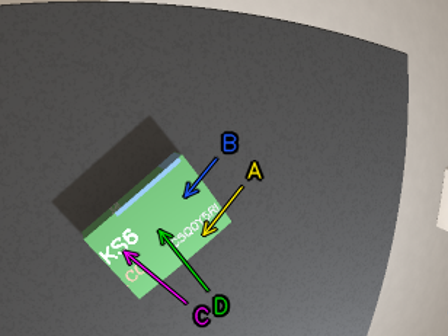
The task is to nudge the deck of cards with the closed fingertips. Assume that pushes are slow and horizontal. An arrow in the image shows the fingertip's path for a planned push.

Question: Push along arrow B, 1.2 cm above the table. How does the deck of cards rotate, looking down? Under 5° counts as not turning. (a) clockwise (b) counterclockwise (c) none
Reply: c
